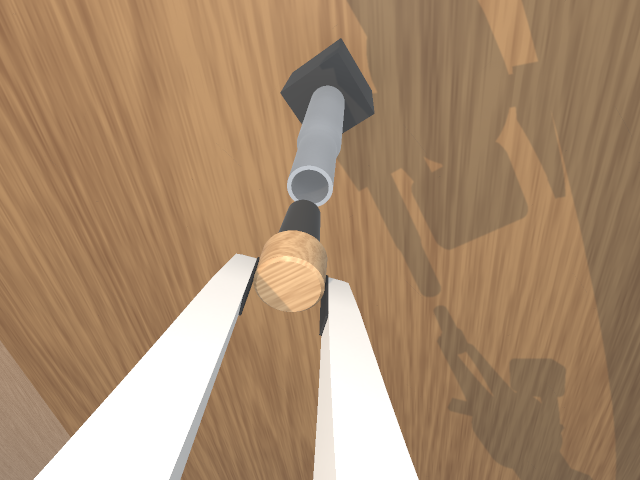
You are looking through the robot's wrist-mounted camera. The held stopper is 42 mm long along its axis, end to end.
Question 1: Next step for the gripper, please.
It's lined up and straight, so push it straight in.
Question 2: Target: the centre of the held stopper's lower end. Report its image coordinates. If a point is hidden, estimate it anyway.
[303, 214]
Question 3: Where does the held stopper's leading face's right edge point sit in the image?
[320, 218]
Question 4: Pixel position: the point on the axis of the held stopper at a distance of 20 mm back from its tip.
[297, 244]
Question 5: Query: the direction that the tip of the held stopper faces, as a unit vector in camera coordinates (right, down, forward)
[0.07, -0.54, 0.84]
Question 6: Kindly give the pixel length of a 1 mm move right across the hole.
2.4
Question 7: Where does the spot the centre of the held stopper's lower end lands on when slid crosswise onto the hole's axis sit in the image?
[304, 214]
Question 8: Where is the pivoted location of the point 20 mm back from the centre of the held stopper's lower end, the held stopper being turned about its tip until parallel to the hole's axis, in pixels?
[297, 244]
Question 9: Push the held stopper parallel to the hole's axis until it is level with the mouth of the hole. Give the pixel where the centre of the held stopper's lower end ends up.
[309, 187]
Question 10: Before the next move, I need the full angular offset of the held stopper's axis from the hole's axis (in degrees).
0°
